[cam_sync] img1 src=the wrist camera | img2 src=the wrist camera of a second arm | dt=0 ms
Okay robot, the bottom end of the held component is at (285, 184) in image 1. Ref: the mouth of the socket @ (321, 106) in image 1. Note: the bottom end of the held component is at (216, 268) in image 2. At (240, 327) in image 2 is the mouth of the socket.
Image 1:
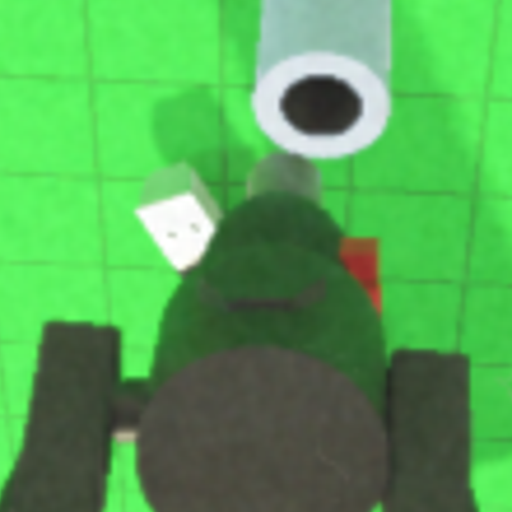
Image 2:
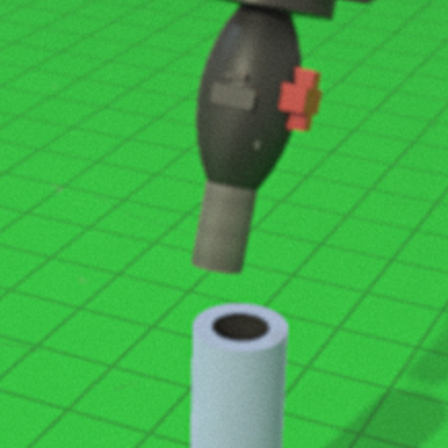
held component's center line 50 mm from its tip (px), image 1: (264, 421)
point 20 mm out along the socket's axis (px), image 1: (313, 245)
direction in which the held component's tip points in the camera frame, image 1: [0.01, -0.47, 0.88]
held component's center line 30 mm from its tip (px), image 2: (256, 59)
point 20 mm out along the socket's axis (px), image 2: (244, 201)
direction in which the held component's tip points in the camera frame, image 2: [-0.19, 0.98, 0.09]
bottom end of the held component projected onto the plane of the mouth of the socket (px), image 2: (214, 328)
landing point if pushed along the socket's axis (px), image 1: (289, 120)
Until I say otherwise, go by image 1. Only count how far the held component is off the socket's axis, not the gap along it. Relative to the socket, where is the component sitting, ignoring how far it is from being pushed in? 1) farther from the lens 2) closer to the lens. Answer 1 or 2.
1
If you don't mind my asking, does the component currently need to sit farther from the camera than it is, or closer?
closer
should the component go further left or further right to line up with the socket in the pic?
further right
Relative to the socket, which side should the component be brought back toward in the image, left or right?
Right
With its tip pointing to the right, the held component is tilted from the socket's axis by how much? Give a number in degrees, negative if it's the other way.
0
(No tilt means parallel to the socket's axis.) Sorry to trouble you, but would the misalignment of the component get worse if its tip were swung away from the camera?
Yes
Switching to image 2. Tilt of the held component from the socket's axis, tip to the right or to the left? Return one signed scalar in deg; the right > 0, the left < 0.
-9
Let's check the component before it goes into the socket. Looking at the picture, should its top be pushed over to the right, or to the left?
Left
